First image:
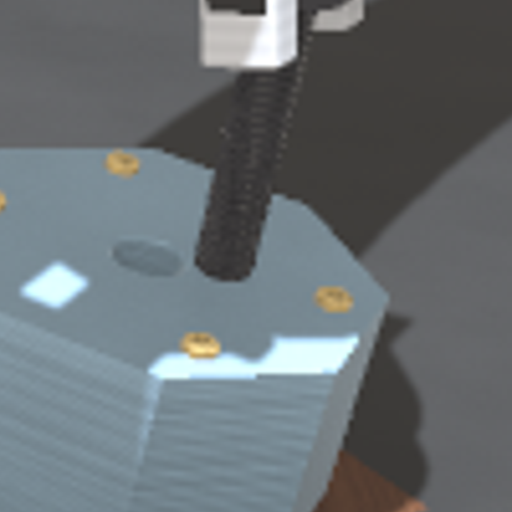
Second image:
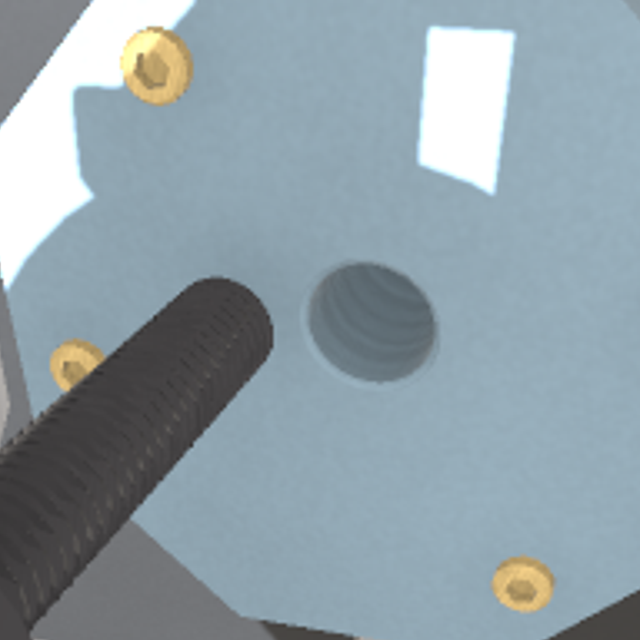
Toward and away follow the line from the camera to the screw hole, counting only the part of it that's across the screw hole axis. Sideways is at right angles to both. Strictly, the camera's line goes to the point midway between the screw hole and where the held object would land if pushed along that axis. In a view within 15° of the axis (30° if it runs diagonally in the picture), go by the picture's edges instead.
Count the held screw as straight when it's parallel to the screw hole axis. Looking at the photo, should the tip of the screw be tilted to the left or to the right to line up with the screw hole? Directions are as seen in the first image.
To the left.
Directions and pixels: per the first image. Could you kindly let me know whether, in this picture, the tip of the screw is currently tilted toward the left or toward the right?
The tip is tilted toward the right.
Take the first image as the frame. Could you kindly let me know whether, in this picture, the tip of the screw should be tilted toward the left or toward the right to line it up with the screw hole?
The tip should be tilted toward the left.
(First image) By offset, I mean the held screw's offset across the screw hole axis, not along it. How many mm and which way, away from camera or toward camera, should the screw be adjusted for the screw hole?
3 mm away from the camera.
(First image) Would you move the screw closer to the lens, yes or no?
No
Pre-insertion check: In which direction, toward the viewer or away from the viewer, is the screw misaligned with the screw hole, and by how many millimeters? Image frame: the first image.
Toward the viewer, 3 mm
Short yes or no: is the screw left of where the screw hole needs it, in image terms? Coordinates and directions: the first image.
No
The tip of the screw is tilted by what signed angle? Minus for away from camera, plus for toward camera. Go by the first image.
-7°
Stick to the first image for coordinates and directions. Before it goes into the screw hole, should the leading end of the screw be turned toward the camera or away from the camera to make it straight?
toward
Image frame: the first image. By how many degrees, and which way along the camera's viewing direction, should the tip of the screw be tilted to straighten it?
7° toward the camera
